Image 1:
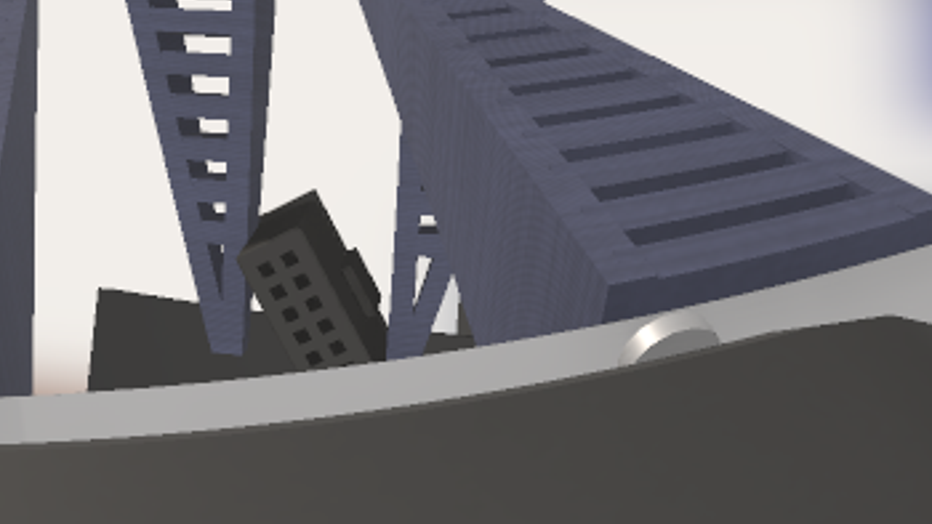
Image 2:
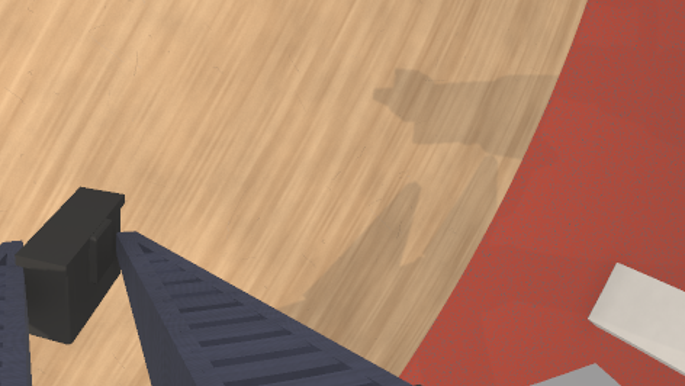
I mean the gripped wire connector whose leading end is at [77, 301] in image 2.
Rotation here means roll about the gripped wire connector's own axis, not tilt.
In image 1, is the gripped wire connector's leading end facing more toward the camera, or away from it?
Toward
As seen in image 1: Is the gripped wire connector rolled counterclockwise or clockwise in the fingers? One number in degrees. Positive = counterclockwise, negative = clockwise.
30
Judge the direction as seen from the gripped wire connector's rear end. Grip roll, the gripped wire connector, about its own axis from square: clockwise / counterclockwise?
Clockwise
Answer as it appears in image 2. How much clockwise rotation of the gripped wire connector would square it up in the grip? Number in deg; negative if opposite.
-30
